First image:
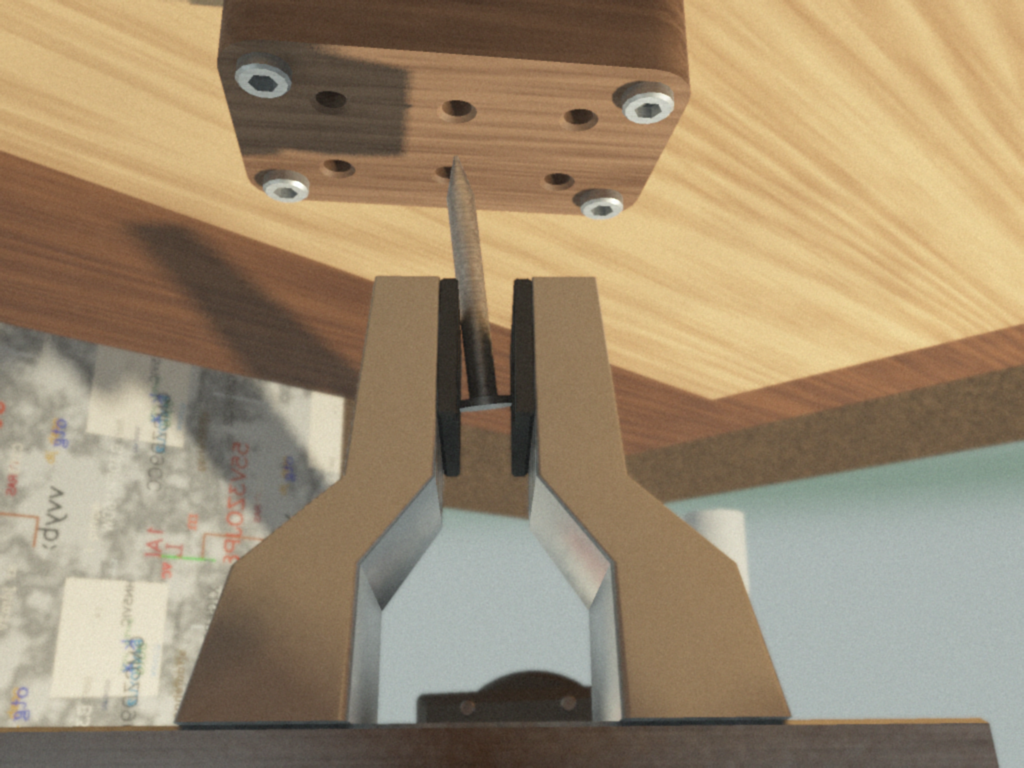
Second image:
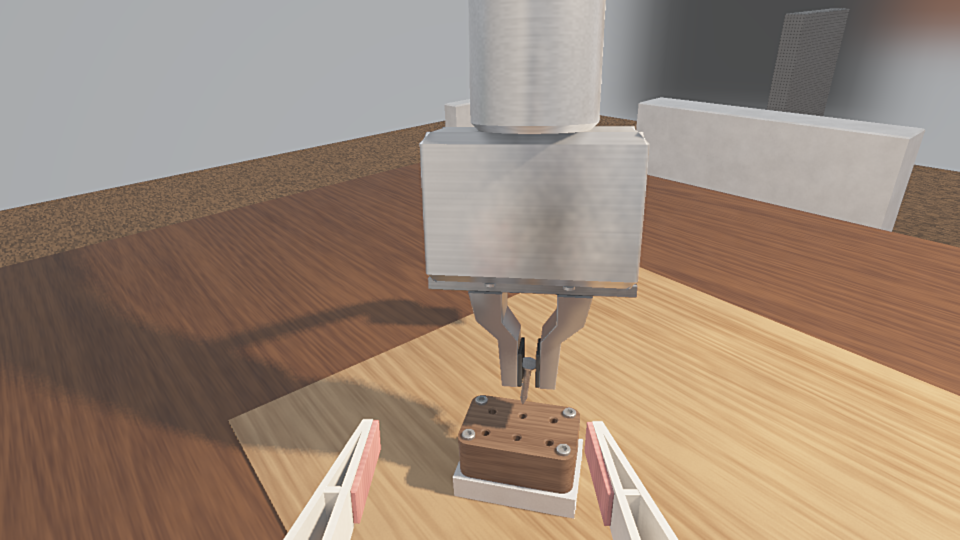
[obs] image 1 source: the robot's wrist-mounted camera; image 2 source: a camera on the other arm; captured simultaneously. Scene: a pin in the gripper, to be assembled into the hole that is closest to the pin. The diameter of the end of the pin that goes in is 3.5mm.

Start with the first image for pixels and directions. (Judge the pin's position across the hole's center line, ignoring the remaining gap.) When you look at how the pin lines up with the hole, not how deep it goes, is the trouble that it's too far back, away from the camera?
No

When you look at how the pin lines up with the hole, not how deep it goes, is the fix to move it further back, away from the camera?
Yes

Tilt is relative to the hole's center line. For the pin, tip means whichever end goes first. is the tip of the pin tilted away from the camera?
no

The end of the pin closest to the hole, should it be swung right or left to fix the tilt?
It should be swung right.
